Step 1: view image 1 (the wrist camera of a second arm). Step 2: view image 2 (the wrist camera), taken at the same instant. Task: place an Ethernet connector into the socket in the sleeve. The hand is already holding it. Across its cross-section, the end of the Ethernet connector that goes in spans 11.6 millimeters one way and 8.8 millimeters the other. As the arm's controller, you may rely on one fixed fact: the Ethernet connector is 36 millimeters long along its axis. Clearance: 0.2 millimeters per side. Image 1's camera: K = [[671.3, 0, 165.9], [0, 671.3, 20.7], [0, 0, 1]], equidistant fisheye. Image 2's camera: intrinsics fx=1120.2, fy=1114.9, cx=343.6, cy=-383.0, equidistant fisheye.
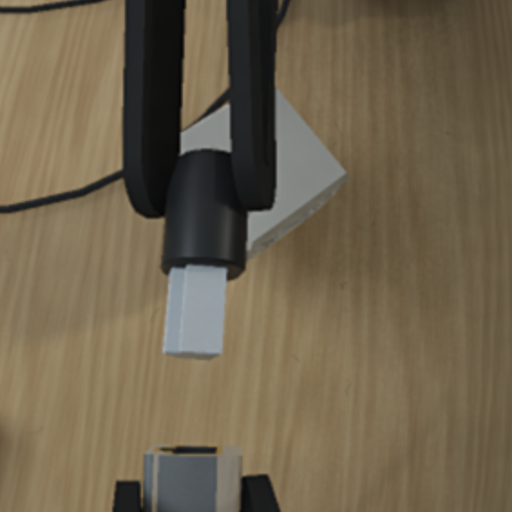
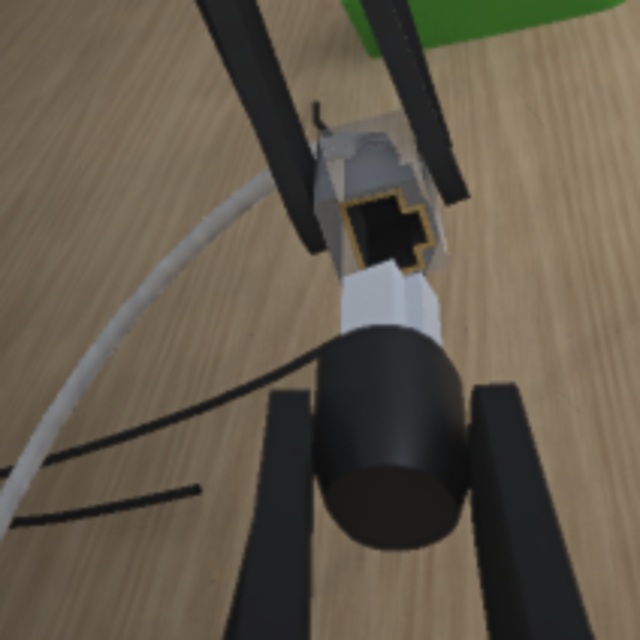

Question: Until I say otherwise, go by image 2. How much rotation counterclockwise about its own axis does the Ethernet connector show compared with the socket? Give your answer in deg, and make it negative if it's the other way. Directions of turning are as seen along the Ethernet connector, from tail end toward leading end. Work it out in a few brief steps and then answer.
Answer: Across its leading end, its midline runs from (355, 311) to (421, 287)
Matched to the socket, that would run from (353, 306) to (423, 292)
So it's rolled about 10° counterclockwise
Final answer: 10
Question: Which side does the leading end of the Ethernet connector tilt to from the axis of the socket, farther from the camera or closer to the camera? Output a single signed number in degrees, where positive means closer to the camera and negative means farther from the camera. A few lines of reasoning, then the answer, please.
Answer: If it were straight, the Ethernet connector would be seen about 34° from end-on
It's seen about 38° from end-on
Its tail end leans 38 - 34 = 4° farther from the camera, so its leading end points closer to the camera
Final answer: 4
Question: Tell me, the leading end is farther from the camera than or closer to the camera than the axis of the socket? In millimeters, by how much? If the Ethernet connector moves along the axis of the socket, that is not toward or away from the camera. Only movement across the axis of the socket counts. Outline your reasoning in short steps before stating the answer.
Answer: Image 2: leading end at (388, 299), socket at (382, 236)
Image 1: leading end at (196, 356), socket at (195, 450)
Let g be the gap along the axis, d the offset away from image 2's camera, and s the offset to the right in image 2
s ≈ 0.1 mm
In image 2 it looks 8.2 mm out along the axis: 0.5 g + 0.86 d = 8.2
In image 1 it looks 16.3 mm out along the axis: 0.99 g + 0.11 d + 0.03 s = 16.3
Solving: g = 16.5 mm, d = 0.0 mm
Final answer: 0.0 mm
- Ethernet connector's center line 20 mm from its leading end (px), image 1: (204, 245)
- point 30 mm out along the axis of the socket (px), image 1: (198, 278)
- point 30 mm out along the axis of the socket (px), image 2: (391, 362)
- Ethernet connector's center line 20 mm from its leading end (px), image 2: (390, 407)
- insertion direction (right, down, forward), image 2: [0.00, 0.03, 1.00]
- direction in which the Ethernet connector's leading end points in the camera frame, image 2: [0.02, -0.06, 1.00]
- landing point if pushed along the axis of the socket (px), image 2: (383, 236)
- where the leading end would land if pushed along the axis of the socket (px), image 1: (194, 450)
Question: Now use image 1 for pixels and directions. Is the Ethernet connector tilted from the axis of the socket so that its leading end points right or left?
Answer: left
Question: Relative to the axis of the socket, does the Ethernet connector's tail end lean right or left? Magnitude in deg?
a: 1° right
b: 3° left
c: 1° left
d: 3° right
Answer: d
